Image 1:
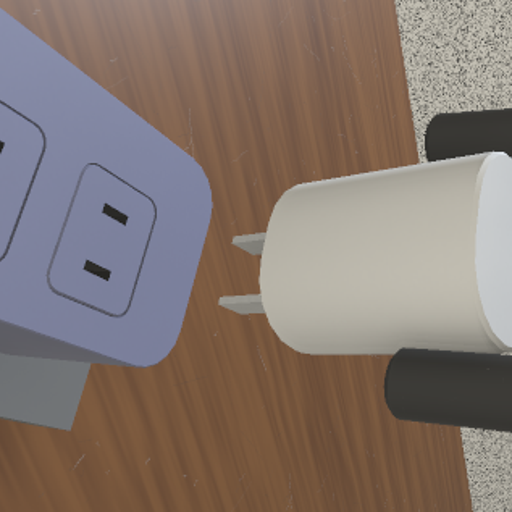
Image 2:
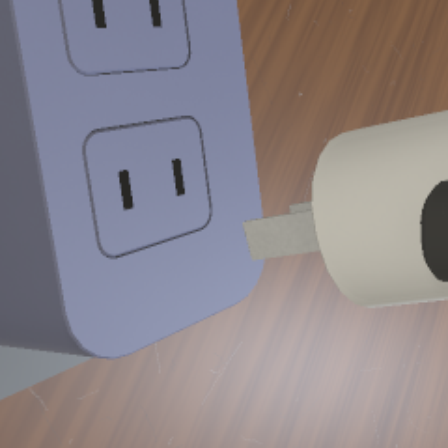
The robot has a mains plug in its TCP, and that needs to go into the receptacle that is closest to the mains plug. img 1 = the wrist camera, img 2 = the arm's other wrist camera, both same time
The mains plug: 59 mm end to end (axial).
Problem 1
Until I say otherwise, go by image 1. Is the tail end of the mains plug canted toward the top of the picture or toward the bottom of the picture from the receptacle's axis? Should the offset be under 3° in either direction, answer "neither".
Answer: Up

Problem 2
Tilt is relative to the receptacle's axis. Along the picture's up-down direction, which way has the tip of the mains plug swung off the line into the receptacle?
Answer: Downward

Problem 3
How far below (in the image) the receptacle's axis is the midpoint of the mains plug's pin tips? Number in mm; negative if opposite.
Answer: 6

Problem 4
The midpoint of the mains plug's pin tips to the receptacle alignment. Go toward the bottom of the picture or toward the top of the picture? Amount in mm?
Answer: Up, 6 mm

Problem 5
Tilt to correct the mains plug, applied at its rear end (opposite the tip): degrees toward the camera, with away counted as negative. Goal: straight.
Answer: -8°

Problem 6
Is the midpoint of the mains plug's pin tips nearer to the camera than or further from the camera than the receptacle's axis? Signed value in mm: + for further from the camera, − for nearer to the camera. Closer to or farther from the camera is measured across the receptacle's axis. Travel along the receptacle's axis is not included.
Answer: 5

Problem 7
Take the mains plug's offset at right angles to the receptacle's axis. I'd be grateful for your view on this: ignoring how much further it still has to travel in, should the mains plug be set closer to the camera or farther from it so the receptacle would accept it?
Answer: closer
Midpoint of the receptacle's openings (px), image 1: (106, 242)
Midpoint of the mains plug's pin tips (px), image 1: (235, 275)
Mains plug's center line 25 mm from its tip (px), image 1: (336, 266)
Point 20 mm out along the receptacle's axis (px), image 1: (182, 242)
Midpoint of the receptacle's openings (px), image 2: (153, 183)
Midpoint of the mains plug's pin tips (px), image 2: (272, 231)
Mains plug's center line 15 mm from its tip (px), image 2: (348, 219)
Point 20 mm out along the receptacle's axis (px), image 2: (239, 184)
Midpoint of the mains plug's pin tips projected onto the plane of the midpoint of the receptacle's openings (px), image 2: (141, 226)
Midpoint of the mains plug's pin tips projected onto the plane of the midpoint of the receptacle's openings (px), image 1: (125, 272)

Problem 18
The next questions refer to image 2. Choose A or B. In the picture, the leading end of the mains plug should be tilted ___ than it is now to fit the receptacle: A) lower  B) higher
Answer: B

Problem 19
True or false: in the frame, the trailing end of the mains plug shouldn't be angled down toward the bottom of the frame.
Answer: False
